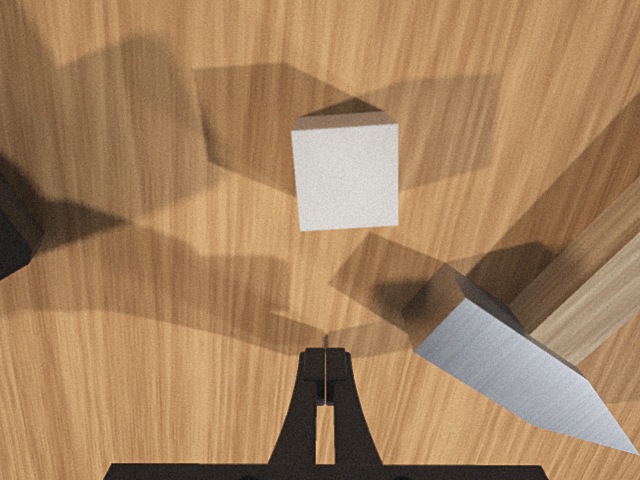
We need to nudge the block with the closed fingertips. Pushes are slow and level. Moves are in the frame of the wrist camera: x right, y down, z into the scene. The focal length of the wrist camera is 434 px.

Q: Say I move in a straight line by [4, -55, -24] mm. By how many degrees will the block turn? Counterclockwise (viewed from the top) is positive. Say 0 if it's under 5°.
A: 0

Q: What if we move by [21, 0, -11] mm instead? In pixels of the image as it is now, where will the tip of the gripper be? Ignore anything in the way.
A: [391, 370]
